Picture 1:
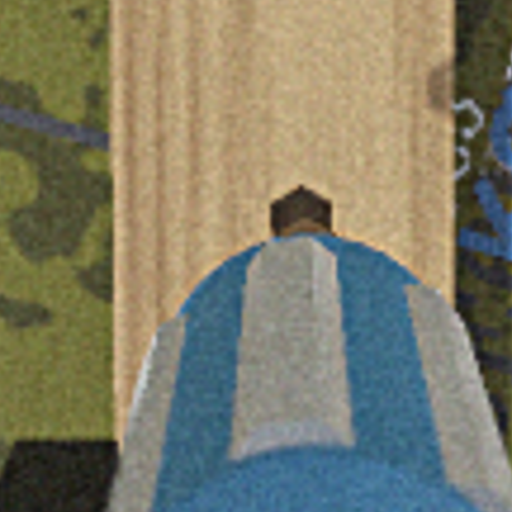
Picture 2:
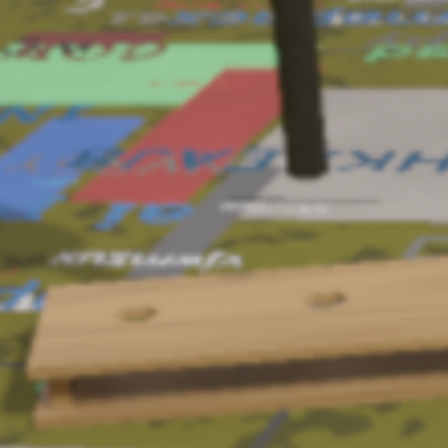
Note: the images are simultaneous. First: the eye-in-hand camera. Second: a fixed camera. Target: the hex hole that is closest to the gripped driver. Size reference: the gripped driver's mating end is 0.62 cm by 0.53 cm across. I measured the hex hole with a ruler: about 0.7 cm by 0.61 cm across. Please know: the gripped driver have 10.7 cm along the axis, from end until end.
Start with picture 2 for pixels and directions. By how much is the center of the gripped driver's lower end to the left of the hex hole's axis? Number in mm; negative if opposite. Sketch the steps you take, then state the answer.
Tip at (308, 175), hex hole at (324, 299)
Gap along the axis ≈ 18.7 mm
Pushed straight in, it lands at (319, 301)
Its miss has a component of 5.4 px left
Scale that way ≈ 6.96 px/mm
Offset = 5.4 / 6.96 = 0.8 mm
Final answer: 0.8
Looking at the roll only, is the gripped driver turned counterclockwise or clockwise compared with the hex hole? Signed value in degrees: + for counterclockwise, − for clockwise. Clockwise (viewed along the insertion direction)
0
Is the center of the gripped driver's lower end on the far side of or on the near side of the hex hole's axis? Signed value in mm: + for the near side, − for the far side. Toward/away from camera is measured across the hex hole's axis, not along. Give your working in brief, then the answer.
Tip at (308, 175), hex hole at (324, 299)
Gap along the axis ≈ 18.7 mm
Pushed straight in, it lands at (319, 301)
Its miss has a component of 1.0 px to the near side
Scale that way ≈ 2.33 px/mm
Offset = 1.0 / 2.33 = 0.4 mm
Final answer: 0.4
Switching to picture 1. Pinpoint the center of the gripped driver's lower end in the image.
(306, 249)
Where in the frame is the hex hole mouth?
(301, 219)
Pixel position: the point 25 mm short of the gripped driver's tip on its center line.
(308, 309)
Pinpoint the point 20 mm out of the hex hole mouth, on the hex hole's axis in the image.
(311, 260)
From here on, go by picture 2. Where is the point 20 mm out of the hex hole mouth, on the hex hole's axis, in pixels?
(312, 165)
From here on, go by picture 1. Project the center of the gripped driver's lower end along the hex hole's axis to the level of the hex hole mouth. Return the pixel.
(297, 212)
